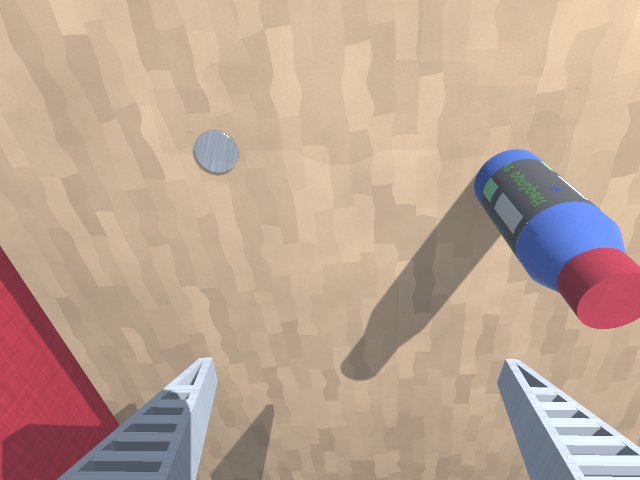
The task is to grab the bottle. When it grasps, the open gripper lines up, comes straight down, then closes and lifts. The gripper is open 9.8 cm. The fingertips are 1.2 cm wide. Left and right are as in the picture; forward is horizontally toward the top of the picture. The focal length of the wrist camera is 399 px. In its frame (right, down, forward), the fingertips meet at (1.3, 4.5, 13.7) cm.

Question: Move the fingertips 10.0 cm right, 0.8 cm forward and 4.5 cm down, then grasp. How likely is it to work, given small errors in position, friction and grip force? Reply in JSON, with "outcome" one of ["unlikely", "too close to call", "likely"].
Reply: {"outcome": "likely"}

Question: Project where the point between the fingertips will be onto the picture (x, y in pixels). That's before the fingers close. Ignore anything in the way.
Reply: (588, 273)

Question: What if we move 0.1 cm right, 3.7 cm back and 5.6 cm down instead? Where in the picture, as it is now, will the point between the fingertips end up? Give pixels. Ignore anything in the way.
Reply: (348, 327)

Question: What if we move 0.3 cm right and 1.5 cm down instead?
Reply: (362, 336)
